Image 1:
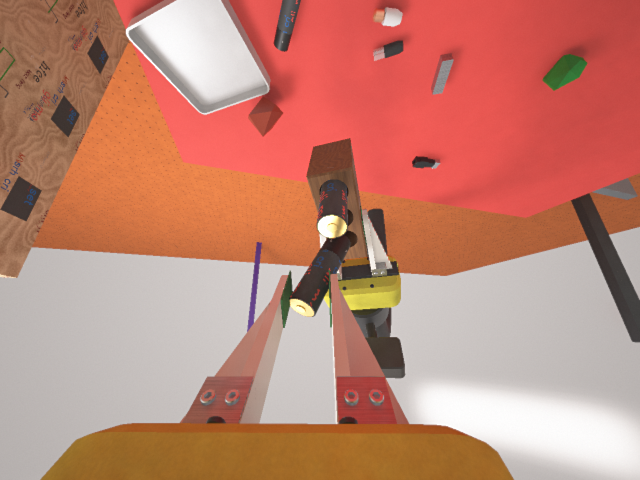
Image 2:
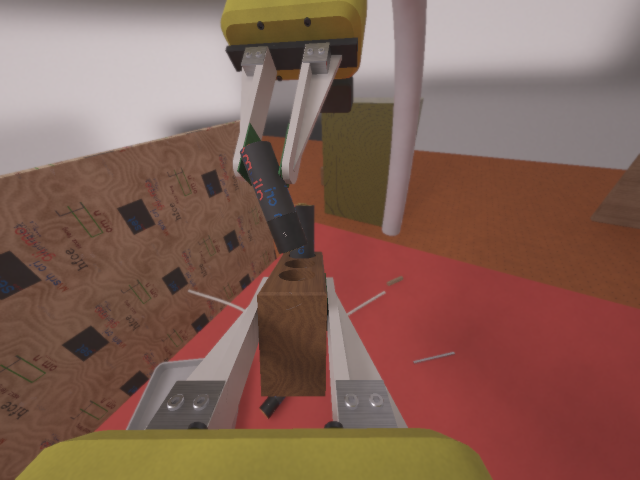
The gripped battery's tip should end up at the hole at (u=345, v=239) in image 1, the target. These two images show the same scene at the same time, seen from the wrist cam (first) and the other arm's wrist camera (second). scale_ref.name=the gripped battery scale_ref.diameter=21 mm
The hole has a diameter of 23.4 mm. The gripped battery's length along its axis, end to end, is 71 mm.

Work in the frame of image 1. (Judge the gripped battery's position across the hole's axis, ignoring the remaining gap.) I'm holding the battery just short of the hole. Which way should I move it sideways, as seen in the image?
Right.
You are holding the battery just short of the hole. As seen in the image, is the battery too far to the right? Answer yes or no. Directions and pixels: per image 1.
No
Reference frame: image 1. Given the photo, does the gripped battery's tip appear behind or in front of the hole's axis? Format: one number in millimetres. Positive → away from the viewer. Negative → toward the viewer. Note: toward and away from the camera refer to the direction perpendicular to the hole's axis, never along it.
-11.5
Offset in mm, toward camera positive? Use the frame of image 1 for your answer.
11.5 mm
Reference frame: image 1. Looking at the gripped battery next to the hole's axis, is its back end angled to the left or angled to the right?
left
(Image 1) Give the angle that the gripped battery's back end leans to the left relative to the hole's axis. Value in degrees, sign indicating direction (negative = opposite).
20.9
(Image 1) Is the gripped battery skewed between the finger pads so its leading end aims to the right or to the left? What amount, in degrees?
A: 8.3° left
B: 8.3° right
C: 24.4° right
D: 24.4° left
C
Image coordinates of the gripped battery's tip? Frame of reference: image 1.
[339, 241]
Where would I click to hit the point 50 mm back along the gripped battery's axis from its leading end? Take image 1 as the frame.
[314, 285]
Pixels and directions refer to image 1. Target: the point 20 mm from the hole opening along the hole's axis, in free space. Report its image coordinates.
[345, 254]
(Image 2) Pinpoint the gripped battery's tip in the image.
[293, 248]
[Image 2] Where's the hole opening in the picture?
[297, 274]
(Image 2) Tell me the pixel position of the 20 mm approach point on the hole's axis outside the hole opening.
[296, 244]
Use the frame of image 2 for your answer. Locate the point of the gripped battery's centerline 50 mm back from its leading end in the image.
[266, 177]
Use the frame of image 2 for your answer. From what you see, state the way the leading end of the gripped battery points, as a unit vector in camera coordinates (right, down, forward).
[0.34, 0.93, 0.10]
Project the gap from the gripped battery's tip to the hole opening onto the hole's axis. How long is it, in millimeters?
14.5 mm
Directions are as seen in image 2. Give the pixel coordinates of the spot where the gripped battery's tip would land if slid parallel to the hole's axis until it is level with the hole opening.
[293, 269]
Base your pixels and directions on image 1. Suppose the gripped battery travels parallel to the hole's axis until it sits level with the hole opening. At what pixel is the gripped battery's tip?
[339, 230]
